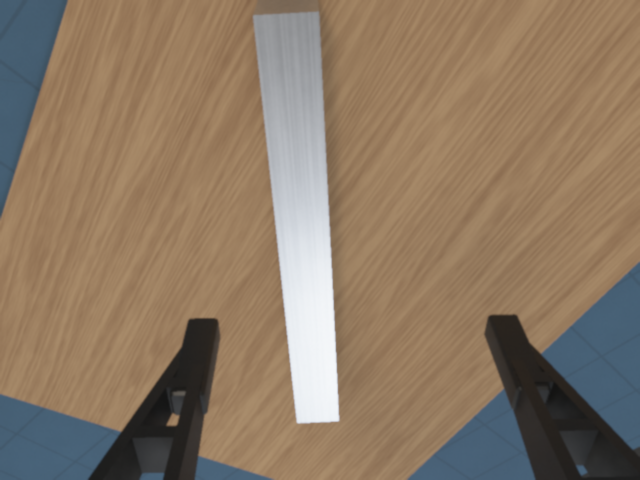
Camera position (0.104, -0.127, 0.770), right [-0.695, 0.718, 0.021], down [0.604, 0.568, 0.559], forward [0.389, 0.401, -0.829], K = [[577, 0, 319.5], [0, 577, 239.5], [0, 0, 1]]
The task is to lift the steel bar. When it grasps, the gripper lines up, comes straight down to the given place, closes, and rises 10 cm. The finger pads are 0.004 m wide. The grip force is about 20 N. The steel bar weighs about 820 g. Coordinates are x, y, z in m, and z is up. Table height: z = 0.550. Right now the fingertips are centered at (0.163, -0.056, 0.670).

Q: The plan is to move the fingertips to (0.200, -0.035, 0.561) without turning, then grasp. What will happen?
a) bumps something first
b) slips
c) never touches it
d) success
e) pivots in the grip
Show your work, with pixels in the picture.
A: Open fingertips: (235, 226) and (380, 224)
Their height above the table: 0.011 m
Way in: clear.
The fingers overlap it by 0.013 m from their tips.
Width at the pads: 0.021 m
Once gripped, the pads press on it head-on.
Weight: about 820 g
Center of mass: (305, 248), 0.012 m horizontally from the middle of where it's gripped
The pads can hold that.
Answer: d
